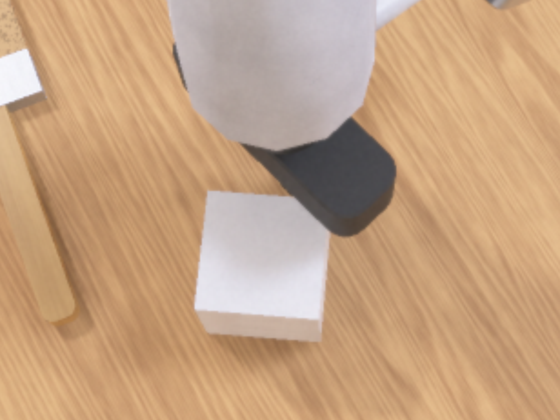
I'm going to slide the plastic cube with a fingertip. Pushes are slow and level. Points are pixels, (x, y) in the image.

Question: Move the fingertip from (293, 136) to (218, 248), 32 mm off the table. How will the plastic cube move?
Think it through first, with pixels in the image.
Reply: In the image, it goes mostly down.
The center of mass is at (265, 268).
The push's line passes left of the center of mass.
Pushing down, left of the center of mass, turns it counterclockwise.
Answer: It slides, and turns counterclockwise by about 35° (seen from above).
